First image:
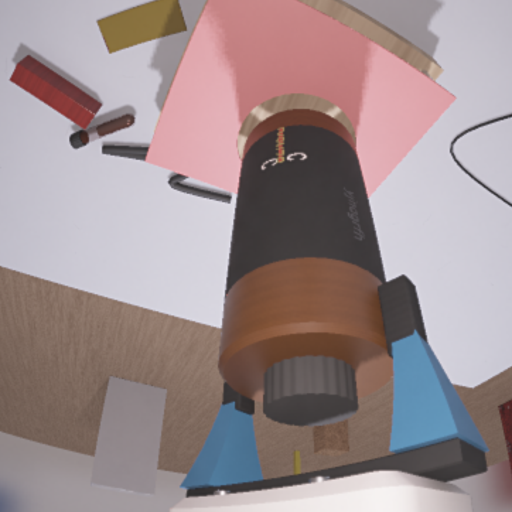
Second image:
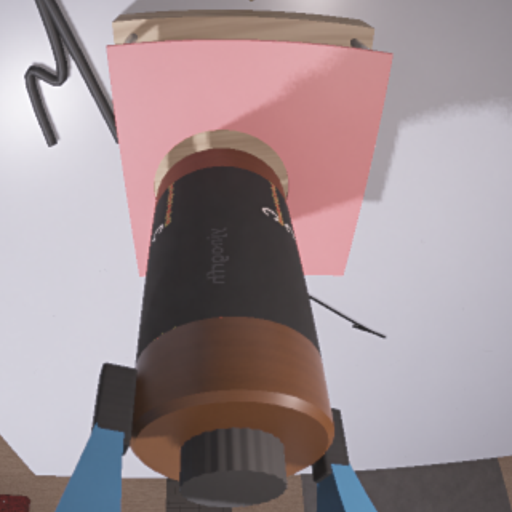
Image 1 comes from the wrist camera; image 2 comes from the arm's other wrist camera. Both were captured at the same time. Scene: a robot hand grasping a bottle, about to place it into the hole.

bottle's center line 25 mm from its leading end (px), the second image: (222,233)
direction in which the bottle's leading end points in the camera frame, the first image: [-0.01, -0.81, 0.59]
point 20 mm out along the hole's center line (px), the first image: (297,167)
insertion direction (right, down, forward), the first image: [0.00, -0.81, 0.59]
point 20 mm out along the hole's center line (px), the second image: (223,213)
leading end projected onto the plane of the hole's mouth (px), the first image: (299,149)
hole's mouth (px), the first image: (296,146)
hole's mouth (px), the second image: (221,190)
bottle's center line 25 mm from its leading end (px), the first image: (301,184)
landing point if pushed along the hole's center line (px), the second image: (220,193)
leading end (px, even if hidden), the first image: (299,156)
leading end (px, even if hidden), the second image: (220,202)
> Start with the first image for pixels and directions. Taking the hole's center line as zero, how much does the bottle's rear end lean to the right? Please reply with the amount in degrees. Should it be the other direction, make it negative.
0
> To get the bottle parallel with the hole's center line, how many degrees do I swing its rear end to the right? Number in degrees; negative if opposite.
0
